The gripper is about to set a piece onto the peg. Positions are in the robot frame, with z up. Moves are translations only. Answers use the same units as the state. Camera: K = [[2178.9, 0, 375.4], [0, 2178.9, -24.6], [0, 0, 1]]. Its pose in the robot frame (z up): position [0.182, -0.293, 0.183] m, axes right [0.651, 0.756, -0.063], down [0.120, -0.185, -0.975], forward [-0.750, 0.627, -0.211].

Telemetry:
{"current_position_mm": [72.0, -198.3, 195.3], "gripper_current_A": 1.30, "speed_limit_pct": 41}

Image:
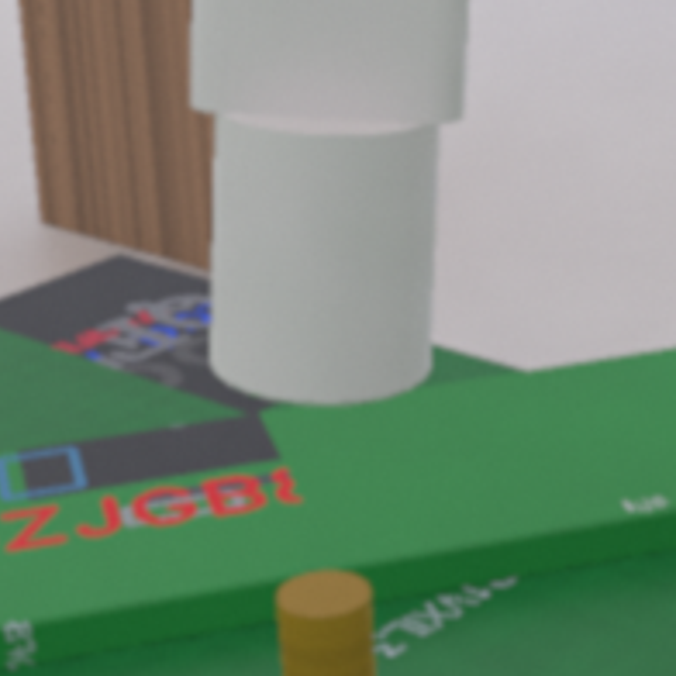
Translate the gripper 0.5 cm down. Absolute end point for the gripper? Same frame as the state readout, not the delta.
[72.0, -198.3, 190.3]
